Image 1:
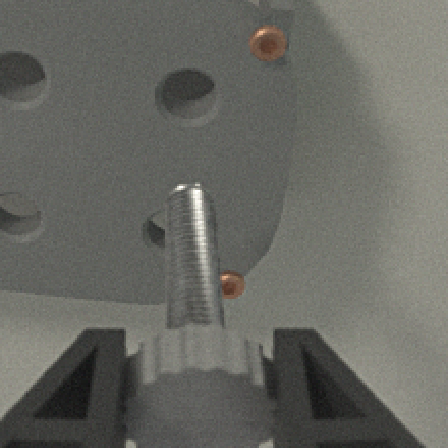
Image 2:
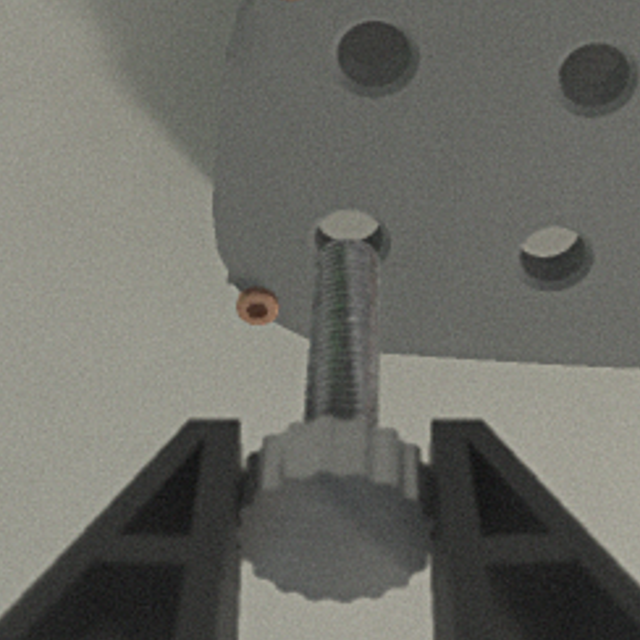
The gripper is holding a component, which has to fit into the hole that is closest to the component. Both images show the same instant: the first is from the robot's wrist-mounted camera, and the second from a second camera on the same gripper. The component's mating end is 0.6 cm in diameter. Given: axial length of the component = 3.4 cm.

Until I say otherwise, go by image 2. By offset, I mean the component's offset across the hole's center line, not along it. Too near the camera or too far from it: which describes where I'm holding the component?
Too near the camera.

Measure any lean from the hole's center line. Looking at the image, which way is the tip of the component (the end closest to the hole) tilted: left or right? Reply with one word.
right

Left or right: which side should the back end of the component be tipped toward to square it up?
Right
